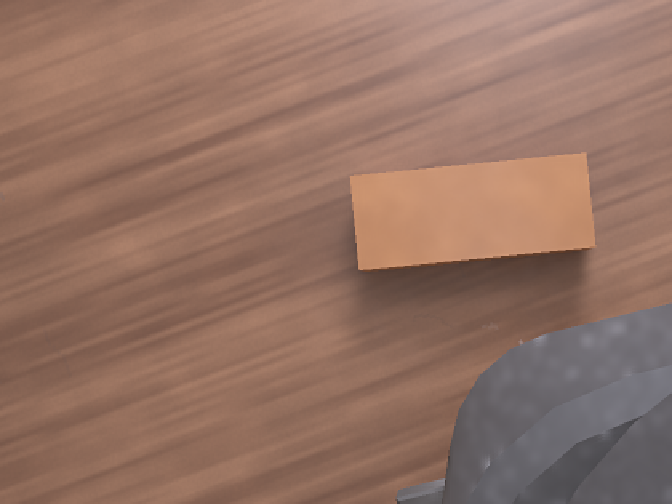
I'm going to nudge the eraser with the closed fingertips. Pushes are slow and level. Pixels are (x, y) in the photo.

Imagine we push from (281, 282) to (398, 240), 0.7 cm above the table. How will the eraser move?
It slides along with almost no turn.
